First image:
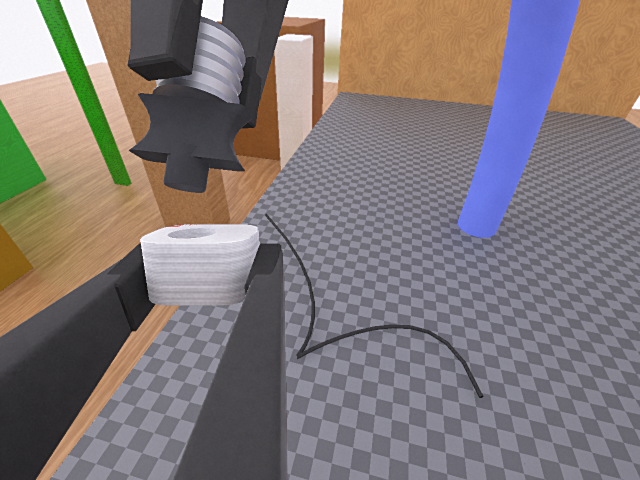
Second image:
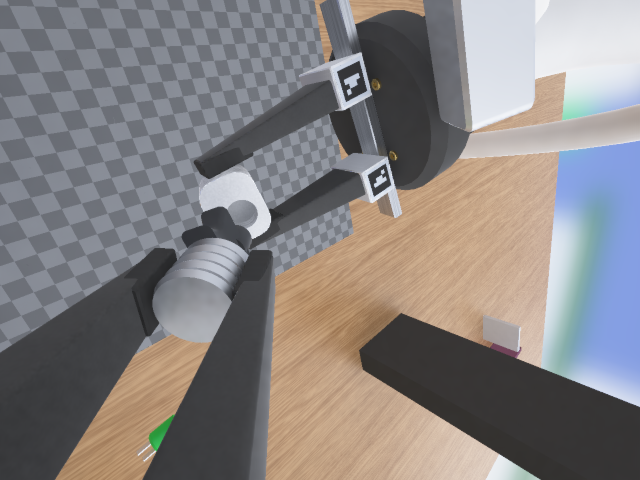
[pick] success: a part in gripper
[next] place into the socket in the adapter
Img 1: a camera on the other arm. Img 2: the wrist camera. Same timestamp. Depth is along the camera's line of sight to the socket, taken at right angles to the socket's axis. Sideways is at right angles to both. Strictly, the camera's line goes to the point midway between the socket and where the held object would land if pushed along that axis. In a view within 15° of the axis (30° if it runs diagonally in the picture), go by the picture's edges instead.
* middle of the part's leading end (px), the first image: (184, 188)
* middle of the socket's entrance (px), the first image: (192, 232)
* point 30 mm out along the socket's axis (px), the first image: (180, 111)
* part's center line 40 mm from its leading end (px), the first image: (206, 48)
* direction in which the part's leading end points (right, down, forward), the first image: [-0.11, 0.99, -0.08]
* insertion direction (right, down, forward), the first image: [0.00, 0.97, 0.25]
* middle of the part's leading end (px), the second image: (237, 237)
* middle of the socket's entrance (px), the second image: (242, 214)
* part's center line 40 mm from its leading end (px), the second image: (196, 307)
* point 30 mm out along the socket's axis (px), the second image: (253, 247)
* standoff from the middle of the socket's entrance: 11.3 mm
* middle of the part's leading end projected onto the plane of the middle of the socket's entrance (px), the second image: (234, 226)
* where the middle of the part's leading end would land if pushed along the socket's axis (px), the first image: (189, 229)
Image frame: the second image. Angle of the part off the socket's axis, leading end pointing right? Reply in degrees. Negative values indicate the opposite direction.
20
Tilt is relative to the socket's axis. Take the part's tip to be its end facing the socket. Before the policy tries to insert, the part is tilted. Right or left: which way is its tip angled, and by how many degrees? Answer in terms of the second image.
Right, 20 degrees
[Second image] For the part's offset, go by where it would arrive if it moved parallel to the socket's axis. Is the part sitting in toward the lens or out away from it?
out
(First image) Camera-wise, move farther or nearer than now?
Nearer
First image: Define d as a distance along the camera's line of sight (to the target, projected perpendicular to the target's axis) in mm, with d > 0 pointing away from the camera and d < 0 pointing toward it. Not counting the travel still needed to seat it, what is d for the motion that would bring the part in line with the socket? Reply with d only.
-5.5
